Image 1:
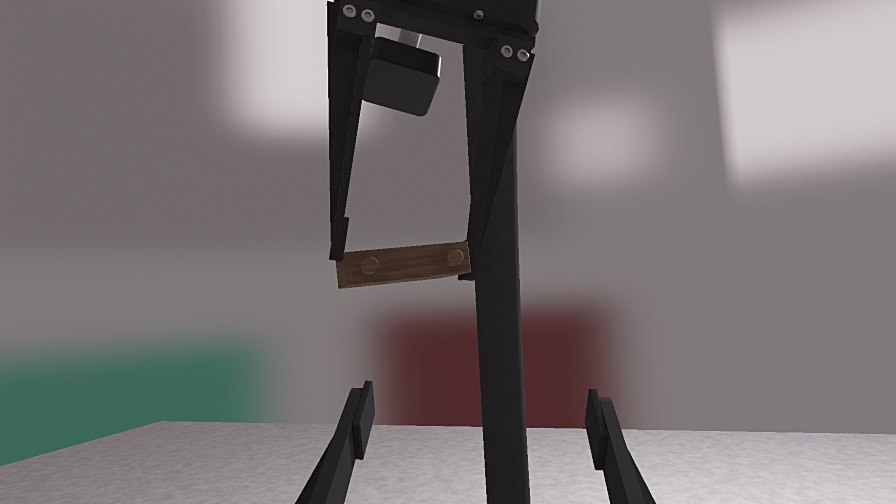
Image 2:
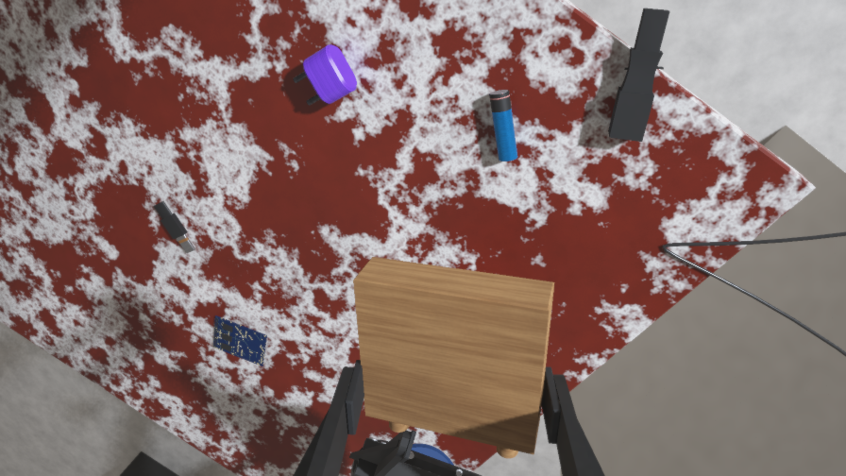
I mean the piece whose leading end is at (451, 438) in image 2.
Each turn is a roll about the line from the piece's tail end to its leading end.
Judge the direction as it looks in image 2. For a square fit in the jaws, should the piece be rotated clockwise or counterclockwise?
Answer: counterclockwise

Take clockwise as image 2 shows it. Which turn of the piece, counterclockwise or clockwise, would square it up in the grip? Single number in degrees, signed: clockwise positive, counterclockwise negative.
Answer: -14

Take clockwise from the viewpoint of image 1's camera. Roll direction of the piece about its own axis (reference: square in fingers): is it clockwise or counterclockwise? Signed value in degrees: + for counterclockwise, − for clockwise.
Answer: 14
